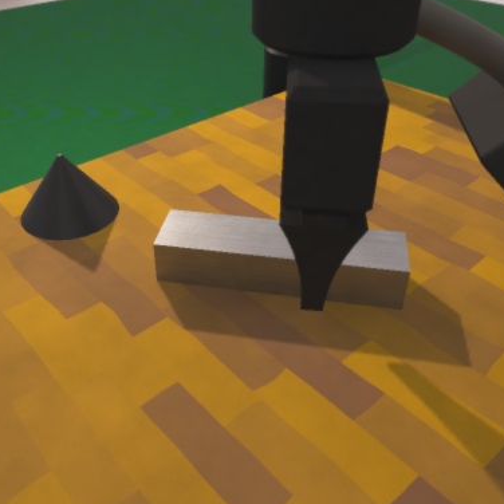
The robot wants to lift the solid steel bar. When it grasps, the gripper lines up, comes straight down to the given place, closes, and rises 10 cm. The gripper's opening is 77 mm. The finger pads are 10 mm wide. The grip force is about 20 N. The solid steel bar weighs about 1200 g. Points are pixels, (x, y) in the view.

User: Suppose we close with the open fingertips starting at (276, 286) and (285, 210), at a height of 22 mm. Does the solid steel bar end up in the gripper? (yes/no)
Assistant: yes
